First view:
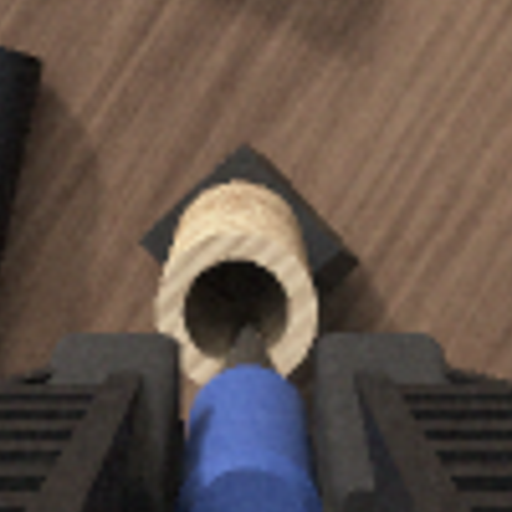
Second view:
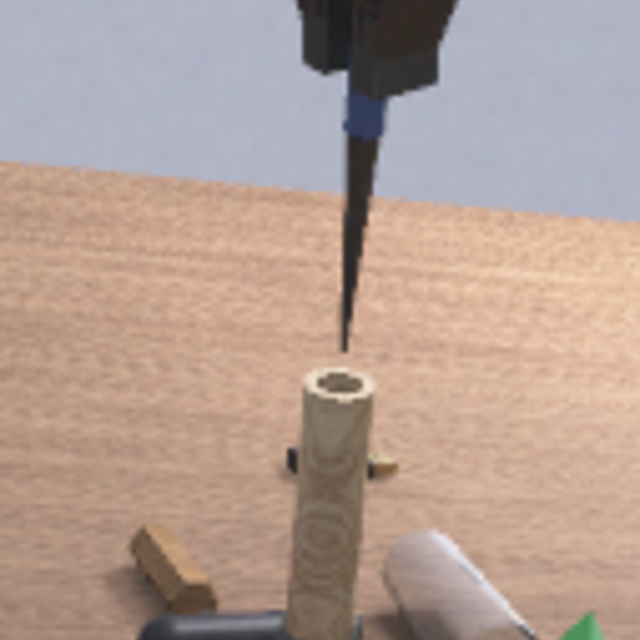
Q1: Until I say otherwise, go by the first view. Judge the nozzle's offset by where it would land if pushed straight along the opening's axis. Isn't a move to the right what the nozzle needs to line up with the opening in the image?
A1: No
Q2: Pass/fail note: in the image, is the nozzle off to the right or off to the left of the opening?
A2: Off to the right
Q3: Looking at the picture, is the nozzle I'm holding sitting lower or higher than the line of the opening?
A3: lower
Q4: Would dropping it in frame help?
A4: No
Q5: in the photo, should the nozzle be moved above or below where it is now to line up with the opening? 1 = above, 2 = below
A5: 1
